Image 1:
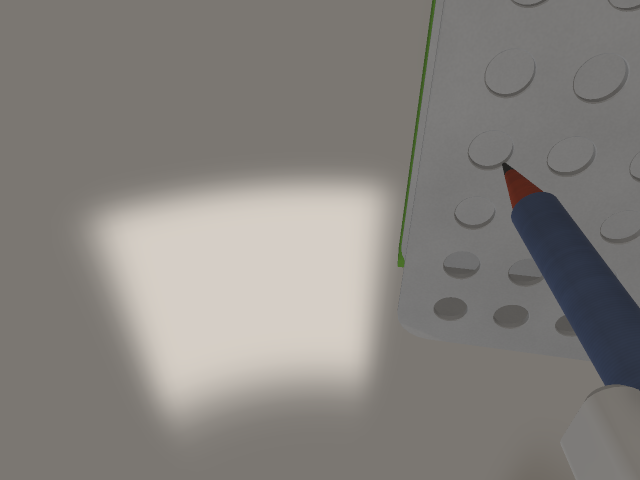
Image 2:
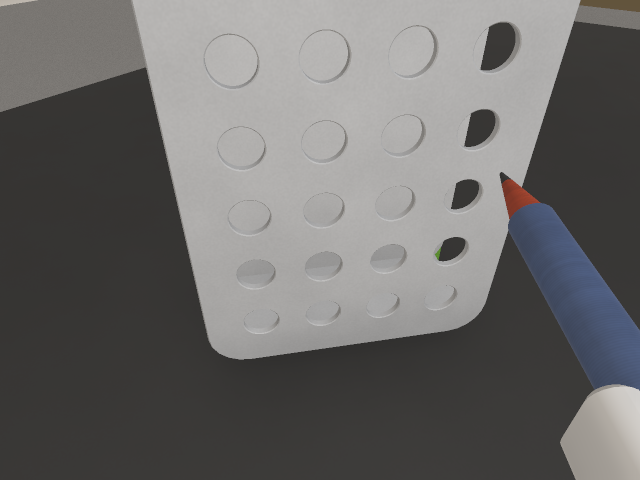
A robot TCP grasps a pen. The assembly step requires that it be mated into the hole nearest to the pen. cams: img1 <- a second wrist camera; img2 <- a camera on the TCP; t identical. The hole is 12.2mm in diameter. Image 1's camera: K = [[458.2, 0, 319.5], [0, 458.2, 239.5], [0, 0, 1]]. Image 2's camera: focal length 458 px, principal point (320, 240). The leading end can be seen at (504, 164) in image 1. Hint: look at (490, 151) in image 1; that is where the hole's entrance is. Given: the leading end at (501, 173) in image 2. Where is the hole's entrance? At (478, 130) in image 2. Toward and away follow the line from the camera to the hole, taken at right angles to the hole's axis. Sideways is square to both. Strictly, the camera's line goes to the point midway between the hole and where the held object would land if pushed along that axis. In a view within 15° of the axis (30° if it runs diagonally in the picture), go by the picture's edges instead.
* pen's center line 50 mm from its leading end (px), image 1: (598, 308)
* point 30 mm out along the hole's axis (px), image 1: (505, 208)
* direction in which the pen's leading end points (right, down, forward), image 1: [0.00, -0.62, 0.79]
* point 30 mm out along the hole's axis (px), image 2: (536, 185)
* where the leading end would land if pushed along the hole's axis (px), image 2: (473, 145)
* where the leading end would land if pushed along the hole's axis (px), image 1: (496, 136)
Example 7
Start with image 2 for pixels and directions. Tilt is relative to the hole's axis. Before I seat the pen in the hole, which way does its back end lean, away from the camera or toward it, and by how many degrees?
Toward the camera, by 7.5 degrees.
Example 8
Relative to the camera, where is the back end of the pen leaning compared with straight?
Toward the camera
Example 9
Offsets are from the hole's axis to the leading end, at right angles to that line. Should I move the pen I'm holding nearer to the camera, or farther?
I should move it nearer.
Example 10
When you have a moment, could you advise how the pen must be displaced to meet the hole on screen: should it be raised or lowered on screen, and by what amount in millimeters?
Raised, 3.7 mm
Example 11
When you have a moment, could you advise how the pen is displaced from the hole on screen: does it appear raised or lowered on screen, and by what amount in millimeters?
Lowered, 3.7 mm
